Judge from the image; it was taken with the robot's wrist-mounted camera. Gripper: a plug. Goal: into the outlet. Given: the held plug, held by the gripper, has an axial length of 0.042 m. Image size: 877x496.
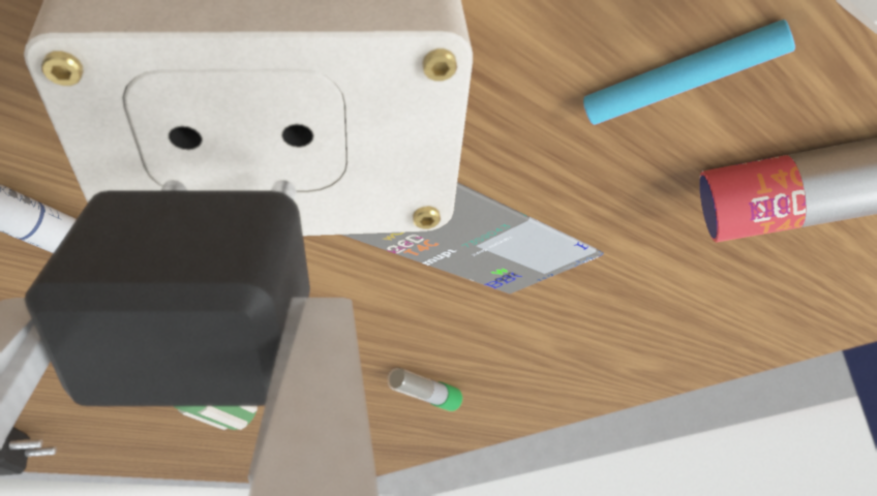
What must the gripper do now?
Swing the plug's tail end 10° to the right and 12° away from the viewer, pivoting on its tip. Roll it 3° clockwise, as seen from its tail end. Move the plug 1.2 mm to the right and 7.4 mm toward the viewer. Then slide it straight in.
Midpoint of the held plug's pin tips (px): (230, 188)
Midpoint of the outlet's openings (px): (242, 136)
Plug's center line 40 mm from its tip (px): (161, 351)
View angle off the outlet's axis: 43°
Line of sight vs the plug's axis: 36°
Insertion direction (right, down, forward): [-0.11, -0.78, 0.62]
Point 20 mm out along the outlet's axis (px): (234, 224)
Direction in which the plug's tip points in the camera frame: [0.00, -0.60, 0.80]
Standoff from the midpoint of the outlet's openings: 5.6 mm
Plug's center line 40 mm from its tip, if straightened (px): (210, 393)
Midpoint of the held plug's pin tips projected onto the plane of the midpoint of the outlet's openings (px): (232, 166)
